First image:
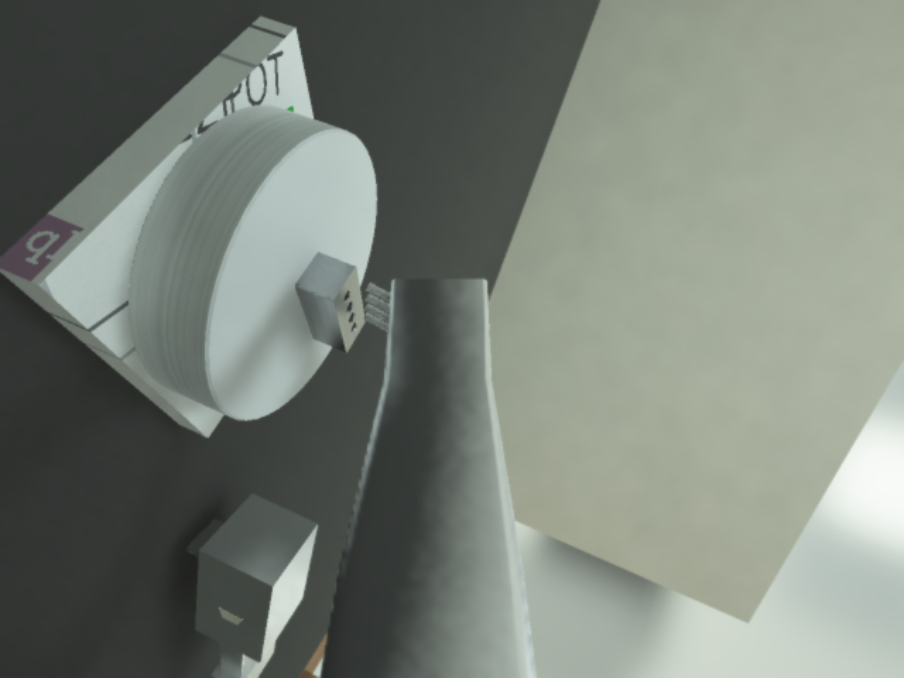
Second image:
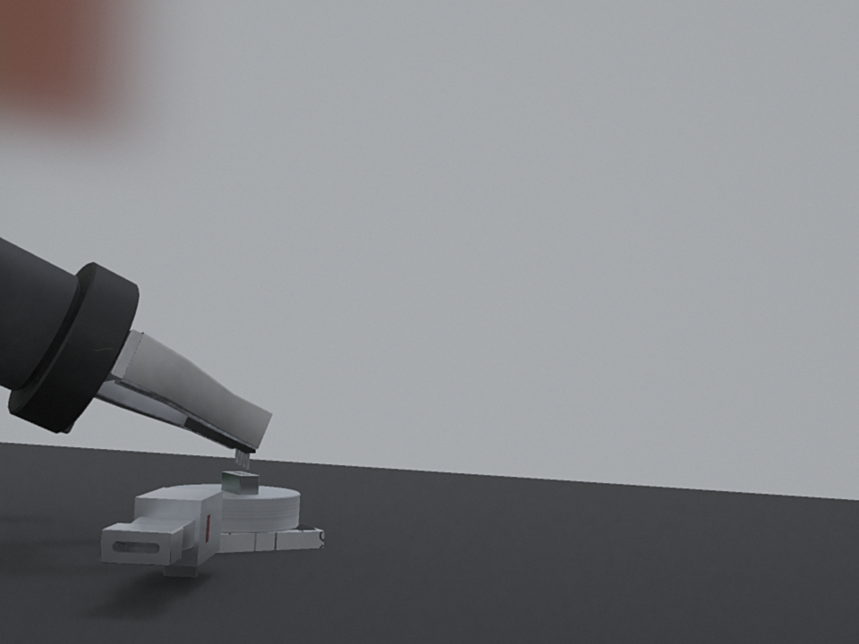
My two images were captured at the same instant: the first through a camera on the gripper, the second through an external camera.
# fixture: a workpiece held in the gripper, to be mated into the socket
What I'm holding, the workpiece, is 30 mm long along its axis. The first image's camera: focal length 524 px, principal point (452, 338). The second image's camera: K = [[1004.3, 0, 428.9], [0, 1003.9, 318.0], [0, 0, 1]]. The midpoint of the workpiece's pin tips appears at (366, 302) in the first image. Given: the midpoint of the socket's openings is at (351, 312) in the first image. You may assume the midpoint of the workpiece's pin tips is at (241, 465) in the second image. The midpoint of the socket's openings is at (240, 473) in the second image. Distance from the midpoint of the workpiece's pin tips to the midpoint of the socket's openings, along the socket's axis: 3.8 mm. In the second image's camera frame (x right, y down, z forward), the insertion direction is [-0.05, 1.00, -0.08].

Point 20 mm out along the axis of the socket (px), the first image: (423, 341)
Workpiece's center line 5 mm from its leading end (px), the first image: (384, 311)
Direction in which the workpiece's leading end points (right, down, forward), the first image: [-0.88, -0.47, 0.03]
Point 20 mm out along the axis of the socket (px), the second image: (242, 436)
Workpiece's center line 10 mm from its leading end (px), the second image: (242, 447)
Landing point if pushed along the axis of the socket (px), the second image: (241, 472)
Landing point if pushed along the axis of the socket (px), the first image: (353, 296)
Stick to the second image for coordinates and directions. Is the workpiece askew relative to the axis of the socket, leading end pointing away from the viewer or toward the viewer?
Away
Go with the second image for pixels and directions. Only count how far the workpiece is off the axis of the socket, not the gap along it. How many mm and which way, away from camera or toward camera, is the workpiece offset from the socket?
4.9 mm away from the camera.
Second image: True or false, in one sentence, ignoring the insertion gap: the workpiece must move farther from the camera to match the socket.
False, it must not move farther from the camera.
